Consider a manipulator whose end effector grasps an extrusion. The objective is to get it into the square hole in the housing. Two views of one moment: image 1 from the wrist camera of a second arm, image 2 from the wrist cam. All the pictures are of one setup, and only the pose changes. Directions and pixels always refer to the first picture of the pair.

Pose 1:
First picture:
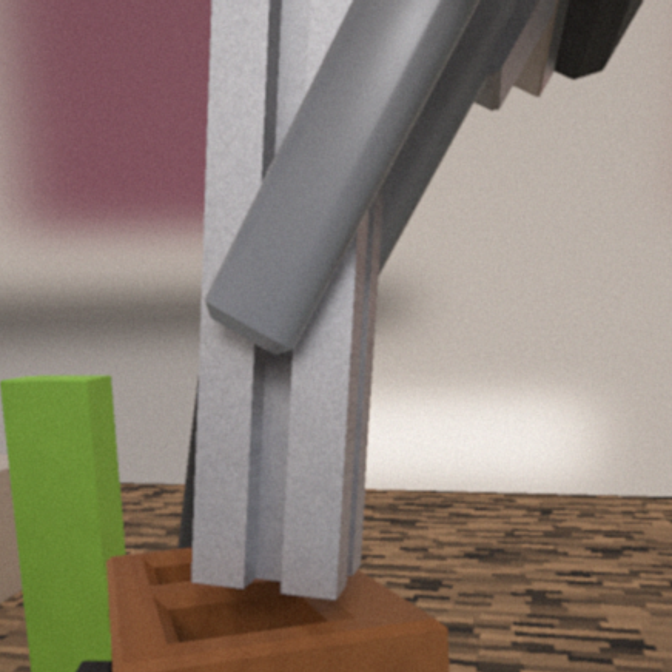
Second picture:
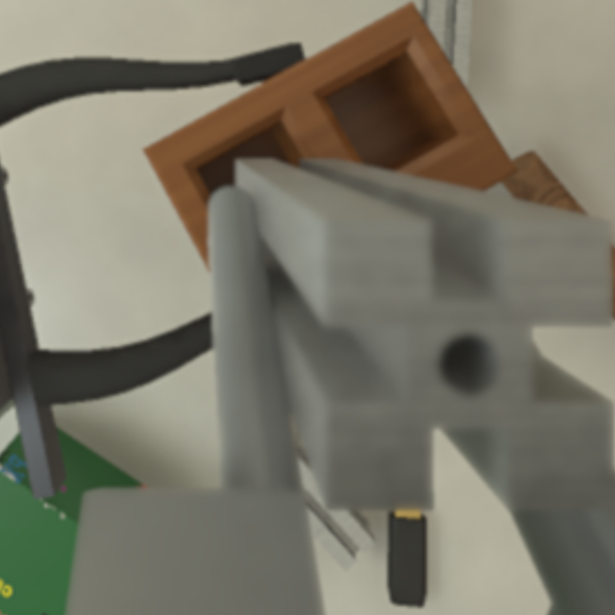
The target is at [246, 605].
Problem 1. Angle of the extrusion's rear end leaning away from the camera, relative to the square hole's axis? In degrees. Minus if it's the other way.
-2
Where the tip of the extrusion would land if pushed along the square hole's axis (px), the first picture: [283, 598]
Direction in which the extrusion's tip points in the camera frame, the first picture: [-0.05, 0.99, 0.12]

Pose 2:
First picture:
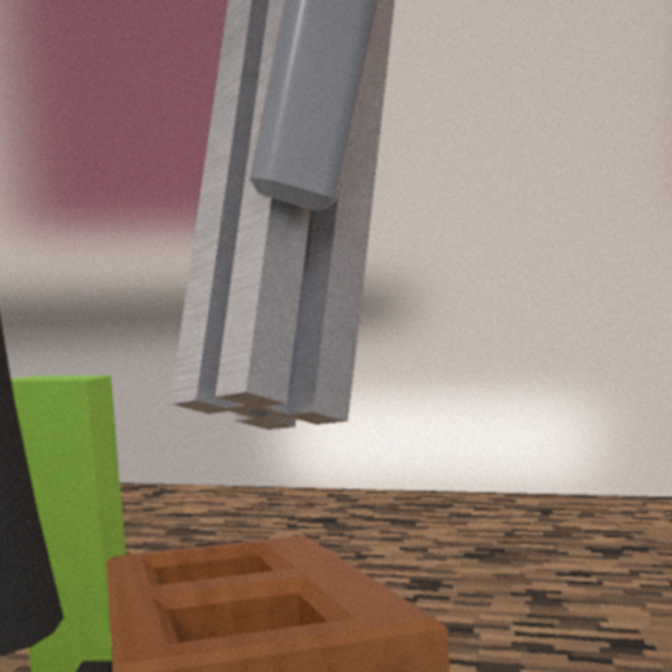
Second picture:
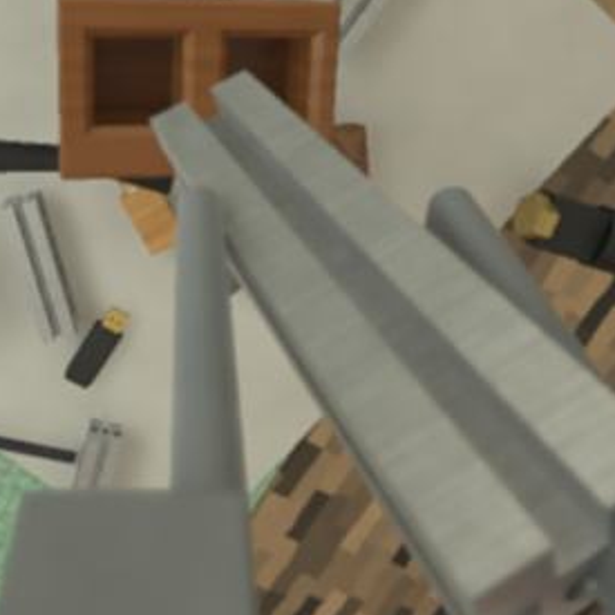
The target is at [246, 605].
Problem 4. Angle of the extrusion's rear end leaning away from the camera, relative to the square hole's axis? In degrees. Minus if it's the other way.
13
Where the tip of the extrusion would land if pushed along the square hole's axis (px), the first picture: [269, 581]
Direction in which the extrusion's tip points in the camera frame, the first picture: [-0.12, 0.98, -0.14]

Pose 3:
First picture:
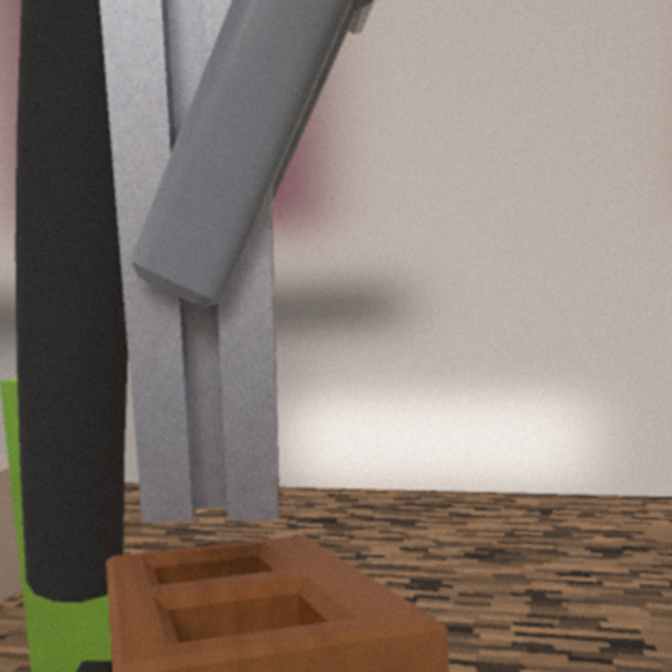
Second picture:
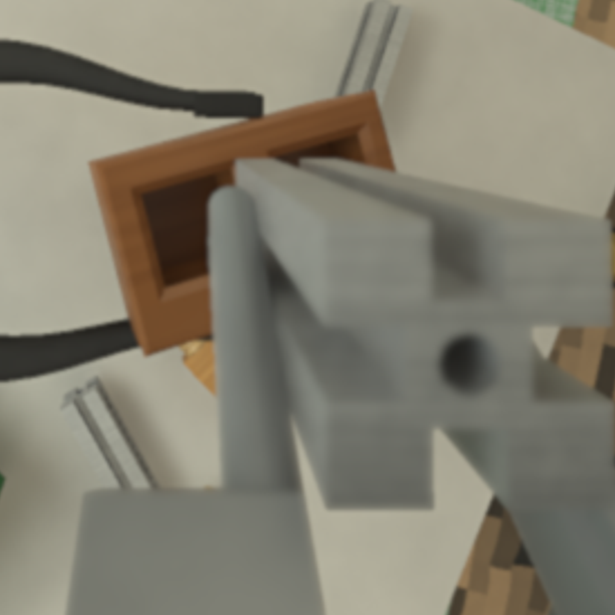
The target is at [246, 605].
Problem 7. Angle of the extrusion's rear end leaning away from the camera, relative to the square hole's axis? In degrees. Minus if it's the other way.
-11
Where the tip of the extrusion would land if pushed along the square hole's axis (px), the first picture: [222, 582]
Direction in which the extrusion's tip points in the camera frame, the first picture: [0.02, 0.96, 0.28]

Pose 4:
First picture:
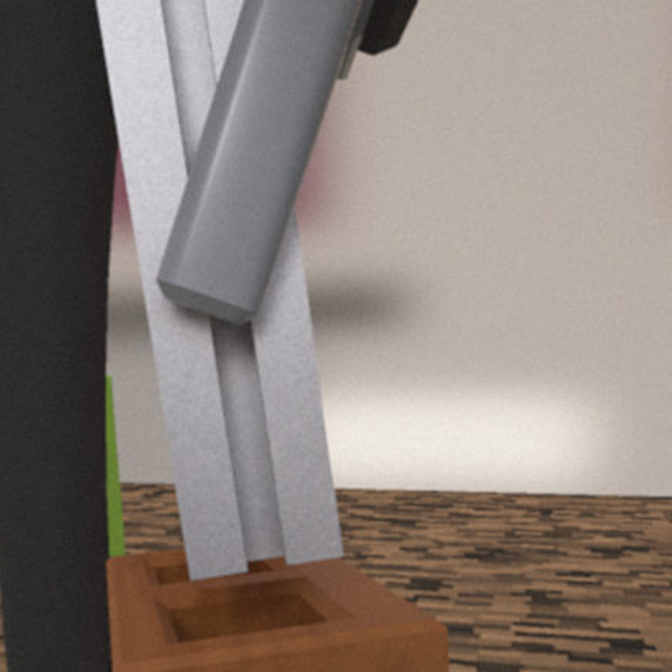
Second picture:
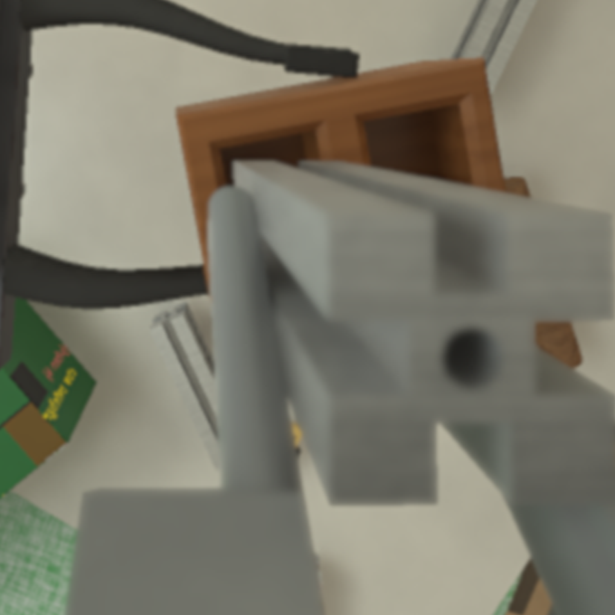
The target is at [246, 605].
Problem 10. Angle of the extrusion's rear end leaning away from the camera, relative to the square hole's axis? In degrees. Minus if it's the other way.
-1
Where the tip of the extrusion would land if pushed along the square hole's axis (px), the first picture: [268, 603]
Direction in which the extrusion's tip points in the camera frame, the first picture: [0.14, 0.98, 0.11]
